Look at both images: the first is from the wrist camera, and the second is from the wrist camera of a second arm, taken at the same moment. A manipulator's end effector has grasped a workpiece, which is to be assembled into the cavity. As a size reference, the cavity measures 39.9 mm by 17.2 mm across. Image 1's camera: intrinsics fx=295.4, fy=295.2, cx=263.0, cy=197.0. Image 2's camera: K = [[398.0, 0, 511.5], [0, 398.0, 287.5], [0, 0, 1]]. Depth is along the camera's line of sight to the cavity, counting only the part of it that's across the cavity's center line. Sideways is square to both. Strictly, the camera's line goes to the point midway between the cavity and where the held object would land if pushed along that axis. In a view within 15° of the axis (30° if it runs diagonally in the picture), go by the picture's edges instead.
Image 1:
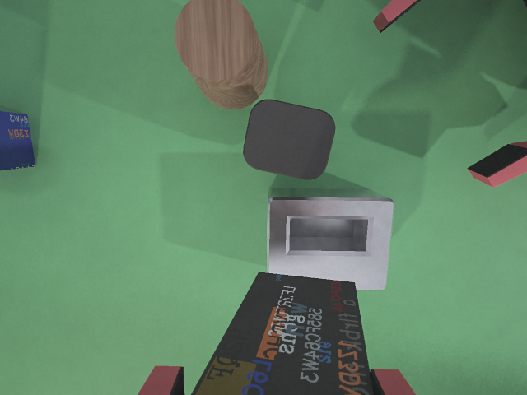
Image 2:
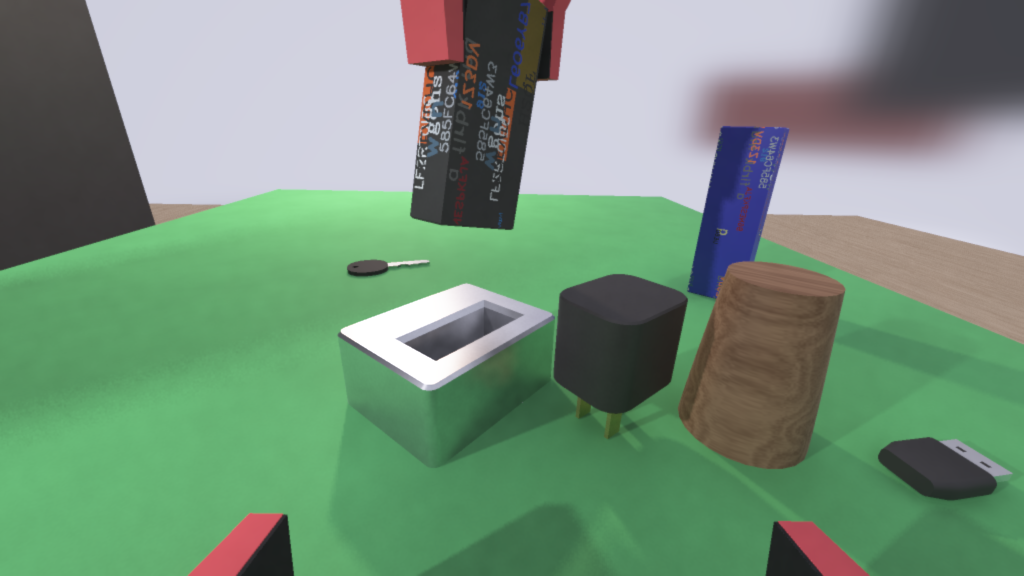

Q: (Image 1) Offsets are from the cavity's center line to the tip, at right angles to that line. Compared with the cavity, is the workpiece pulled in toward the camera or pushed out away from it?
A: Pushed out
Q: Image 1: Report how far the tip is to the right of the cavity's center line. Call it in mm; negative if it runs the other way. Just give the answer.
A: -20.7
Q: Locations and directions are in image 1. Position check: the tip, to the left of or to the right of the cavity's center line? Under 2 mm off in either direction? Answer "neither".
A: left
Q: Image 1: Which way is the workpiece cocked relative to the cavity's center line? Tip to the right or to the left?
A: right
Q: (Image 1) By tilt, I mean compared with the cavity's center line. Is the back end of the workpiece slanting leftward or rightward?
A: It slants leftward.
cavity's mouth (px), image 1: (329, 236)
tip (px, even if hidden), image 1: (304, 294)
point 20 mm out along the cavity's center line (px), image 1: (338, 250)
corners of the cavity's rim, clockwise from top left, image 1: (290, 219), (369, 220), (367, 252), (289, 251)
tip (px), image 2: (465, 224)
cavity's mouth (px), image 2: (463, 325)
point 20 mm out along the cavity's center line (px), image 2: (462, 273)
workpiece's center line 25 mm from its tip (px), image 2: (474, 156)
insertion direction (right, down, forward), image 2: [-0.03, 0.93, 0.37]
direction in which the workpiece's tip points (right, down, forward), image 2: [-0.16, 0.96, 0.21]
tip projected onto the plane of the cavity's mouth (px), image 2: (466, 301)
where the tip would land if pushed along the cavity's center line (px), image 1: (296, 263)
